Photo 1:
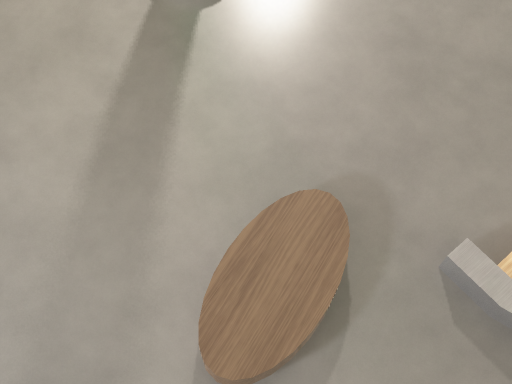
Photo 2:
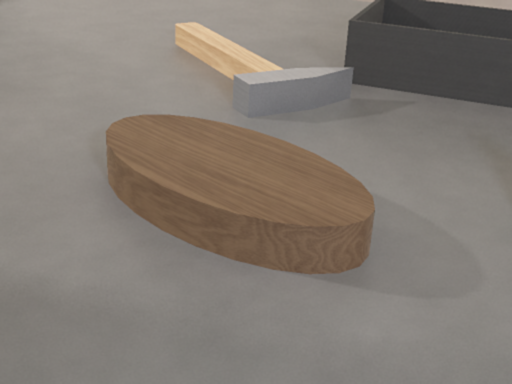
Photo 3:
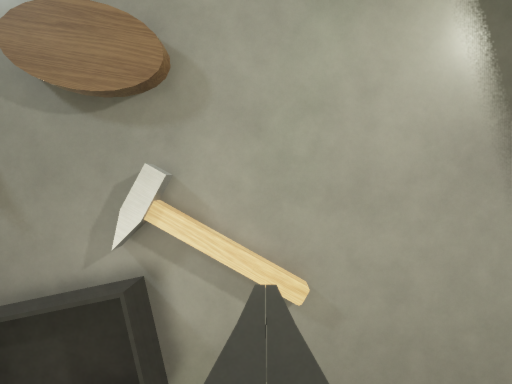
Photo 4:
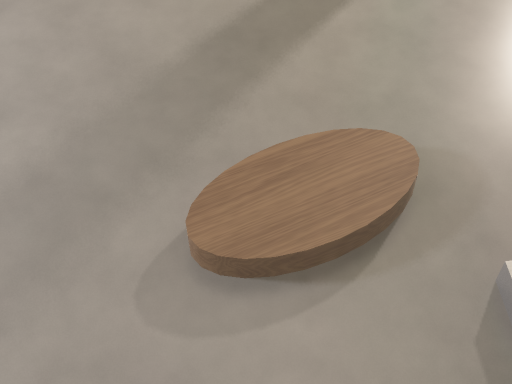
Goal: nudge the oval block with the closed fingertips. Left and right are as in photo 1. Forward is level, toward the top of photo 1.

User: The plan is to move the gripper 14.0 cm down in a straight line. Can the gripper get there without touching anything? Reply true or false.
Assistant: true
